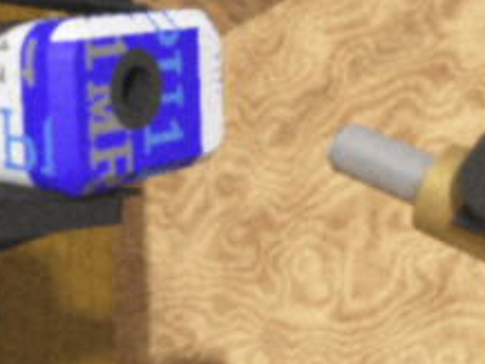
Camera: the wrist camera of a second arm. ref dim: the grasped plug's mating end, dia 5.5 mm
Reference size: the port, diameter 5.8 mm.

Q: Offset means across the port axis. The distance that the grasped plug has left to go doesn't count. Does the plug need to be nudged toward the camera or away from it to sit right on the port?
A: Toward it
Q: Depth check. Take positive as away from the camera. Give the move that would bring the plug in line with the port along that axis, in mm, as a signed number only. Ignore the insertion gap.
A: -5
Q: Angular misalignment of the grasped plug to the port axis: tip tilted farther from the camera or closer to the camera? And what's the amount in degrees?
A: Closer, 3°
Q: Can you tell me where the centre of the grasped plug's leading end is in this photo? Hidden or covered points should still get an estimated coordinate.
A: (337, 143)
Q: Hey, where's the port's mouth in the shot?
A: (136, 89)
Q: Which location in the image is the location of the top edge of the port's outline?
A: (138, 65)
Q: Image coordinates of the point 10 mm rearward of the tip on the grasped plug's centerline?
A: (428, 183)
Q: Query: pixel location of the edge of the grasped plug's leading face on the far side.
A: (346, 143)
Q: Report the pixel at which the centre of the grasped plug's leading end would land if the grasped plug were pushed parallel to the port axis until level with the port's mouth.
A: (161, 129)
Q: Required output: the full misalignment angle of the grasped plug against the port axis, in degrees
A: 19°
